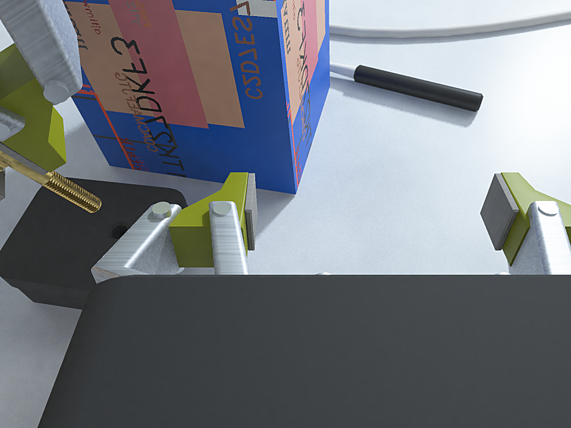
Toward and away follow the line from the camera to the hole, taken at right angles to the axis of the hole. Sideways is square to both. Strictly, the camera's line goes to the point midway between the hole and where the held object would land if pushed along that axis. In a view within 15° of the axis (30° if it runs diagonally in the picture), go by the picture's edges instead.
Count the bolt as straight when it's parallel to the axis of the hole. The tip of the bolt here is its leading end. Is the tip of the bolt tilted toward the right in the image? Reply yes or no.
yes

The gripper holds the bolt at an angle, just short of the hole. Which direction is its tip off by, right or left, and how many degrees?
Right, 20 degrees

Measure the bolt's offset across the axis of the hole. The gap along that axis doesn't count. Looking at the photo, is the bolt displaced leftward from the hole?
Yes

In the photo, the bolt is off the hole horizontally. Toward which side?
The left side

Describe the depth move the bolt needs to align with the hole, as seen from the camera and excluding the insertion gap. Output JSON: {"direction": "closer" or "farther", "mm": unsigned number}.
{"direction": "farther", "mm": 1}

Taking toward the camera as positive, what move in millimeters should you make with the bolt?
-1 mm
